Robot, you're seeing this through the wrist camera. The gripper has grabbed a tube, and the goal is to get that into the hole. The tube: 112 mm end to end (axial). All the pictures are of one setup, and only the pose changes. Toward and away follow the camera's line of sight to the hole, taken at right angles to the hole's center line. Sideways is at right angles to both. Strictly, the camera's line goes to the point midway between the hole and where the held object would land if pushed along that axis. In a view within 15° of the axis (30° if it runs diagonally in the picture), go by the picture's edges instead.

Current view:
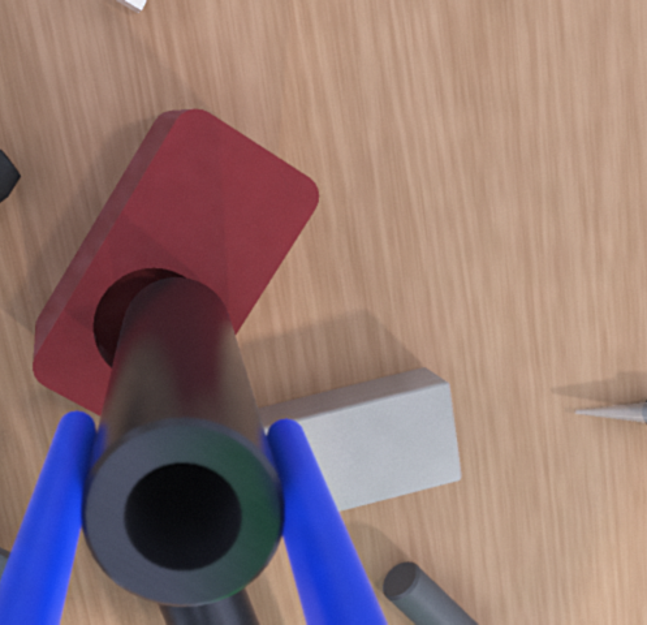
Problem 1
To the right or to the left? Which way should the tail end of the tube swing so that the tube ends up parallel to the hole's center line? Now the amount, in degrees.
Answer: 7° right
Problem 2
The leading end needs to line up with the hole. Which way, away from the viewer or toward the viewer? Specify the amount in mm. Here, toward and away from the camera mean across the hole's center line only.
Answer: 3.8 mm toward
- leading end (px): [176, 330]
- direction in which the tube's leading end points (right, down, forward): [0.02, -0.22, 0.98]

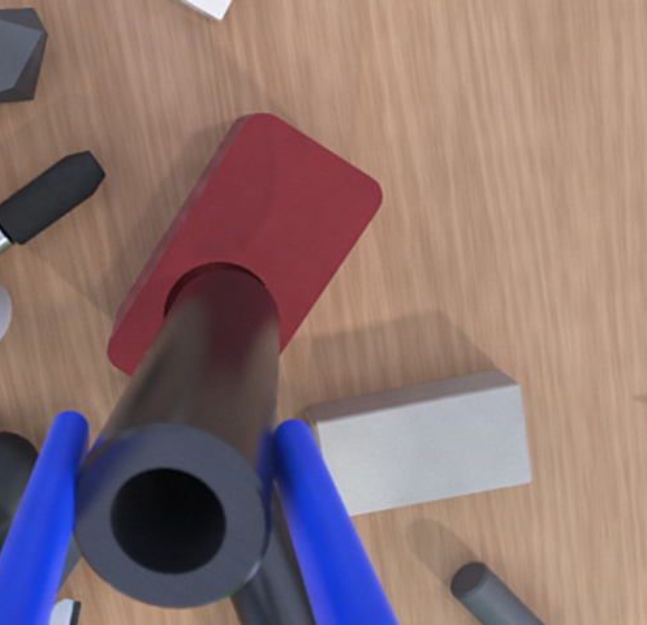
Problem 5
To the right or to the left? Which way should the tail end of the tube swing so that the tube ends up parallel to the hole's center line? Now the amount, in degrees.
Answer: 8° right
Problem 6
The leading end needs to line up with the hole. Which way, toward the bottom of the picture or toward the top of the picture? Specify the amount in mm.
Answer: 2.3 mm down
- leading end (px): [225, 323]
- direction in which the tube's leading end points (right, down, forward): [0.16, -0.25, 0.96]

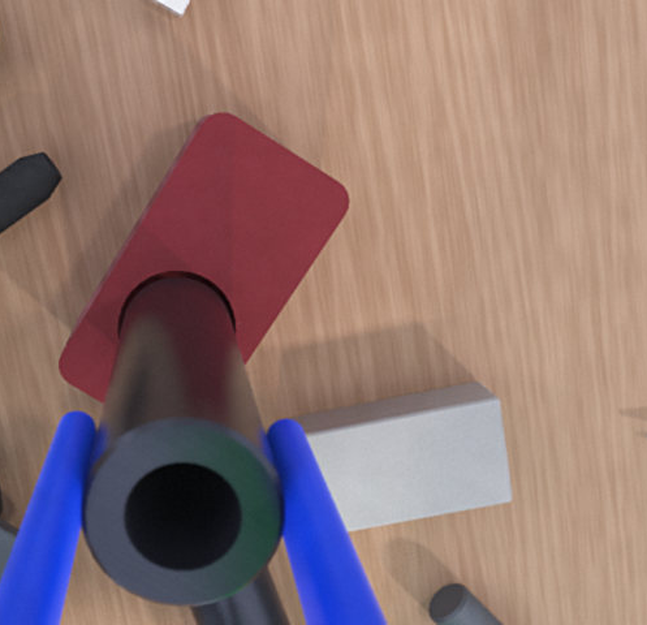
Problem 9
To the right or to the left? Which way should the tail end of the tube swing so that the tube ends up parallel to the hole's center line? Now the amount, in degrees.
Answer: 0°
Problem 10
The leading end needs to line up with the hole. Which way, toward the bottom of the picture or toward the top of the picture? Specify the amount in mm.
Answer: 0.0 mm
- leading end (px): [176, 330]
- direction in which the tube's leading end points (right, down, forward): [0.02, -0.22, 0.98]

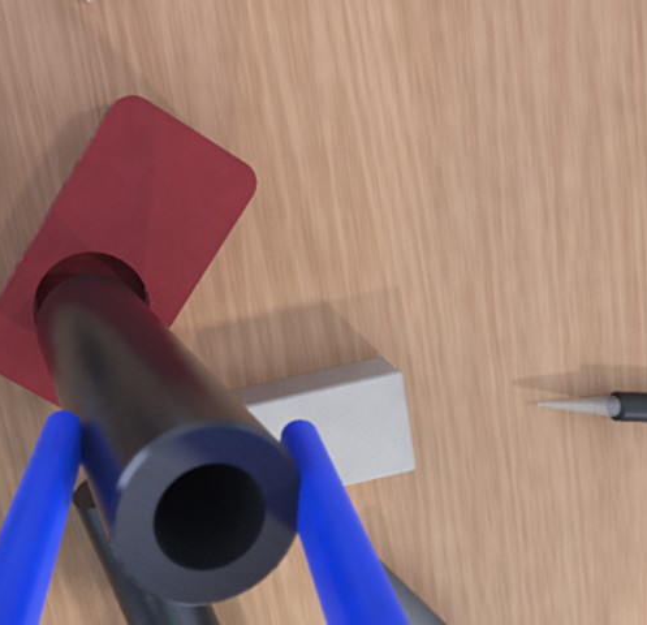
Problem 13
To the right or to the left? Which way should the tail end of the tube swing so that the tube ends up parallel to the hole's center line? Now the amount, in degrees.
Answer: 9° left
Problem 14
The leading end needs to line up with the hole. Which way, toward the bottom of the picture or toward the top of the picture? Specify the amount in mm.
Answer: 2.9 mm up
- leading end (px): [91, 327]
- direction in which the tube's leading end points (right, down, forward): [-0.22, -0.23, 0.95]

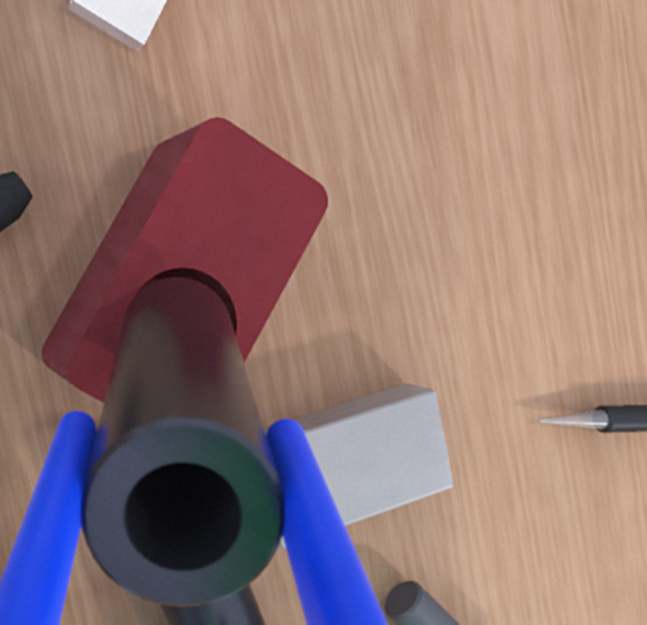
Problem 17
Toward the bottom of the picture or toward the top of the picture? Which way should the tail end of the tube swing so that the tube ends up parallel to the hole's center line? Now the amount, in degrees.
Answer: 13° up
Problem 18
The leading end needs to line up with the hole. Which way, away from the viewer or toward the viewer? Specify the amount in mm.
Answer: 3.2 mm away
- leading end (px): [176, 330]
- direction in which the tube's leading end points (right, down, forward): [0.02, -0.22, 0.98]

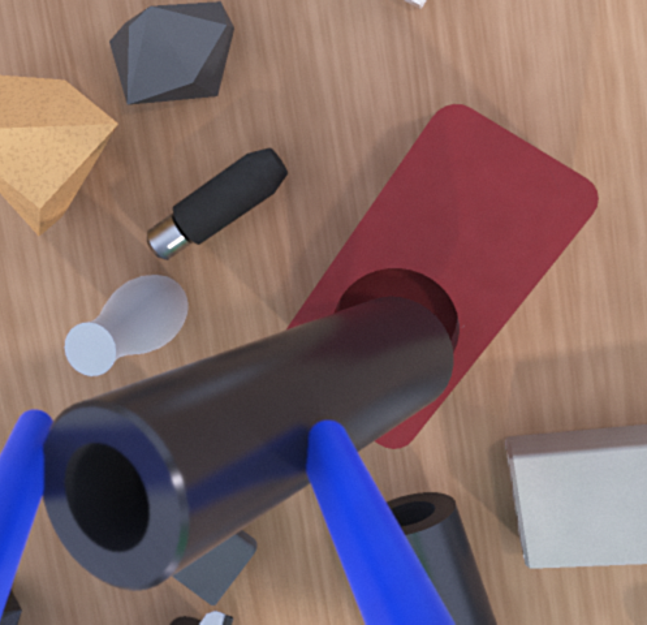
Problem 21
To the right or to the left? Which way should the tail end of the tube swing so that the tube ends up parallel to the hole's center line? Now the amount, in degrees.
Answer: 20° right
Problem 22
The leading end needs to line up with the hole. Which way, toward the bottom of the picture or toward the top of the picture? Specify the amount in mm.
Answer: 3.8 mm up
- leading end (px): [394, 354]
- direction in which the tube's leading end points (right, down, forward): [0.62, -0.16, 0.77]

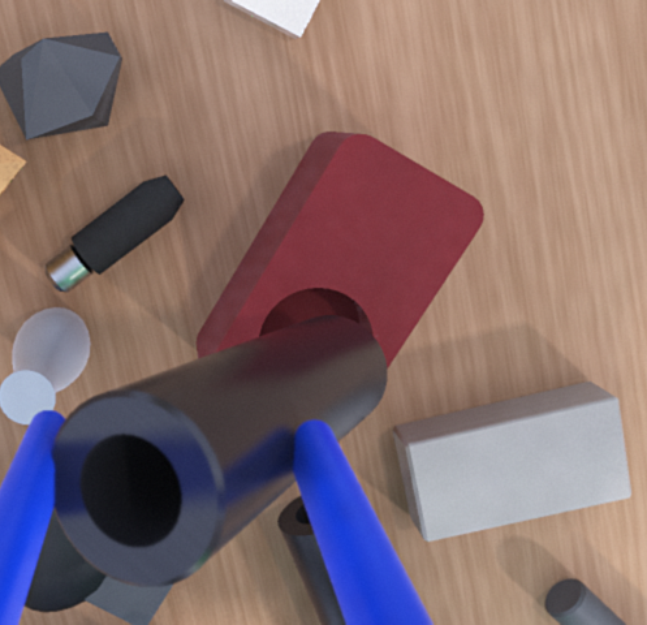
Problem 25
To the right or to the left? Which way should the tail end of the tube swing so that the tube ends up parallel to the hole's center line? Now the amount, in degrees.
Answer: 26° right
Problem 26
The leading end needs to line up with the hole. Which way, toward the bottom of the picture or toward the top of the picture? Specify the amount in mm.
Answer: 2.6 mm up
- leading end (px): [330, 371]
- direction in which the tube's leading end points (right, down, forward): [0.45, -0.10, 0.89]

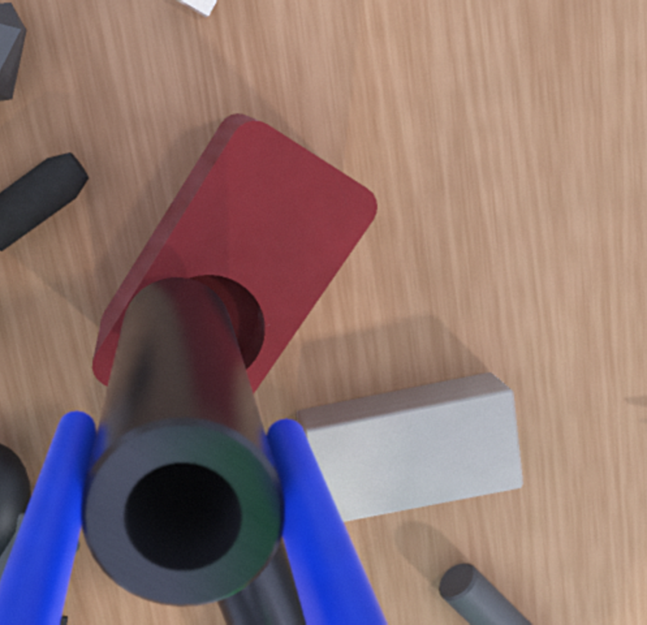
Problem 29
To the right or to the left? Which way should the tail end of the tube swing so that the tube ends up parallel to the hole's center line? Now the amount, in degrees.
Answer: 1° right
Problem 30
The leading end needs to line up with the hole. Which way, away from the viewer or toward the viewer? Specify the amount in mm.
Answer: 4.0 mm away
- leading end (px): [176, 330]
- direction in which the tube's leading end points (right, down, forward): [0.02, -0.22, 0.98]
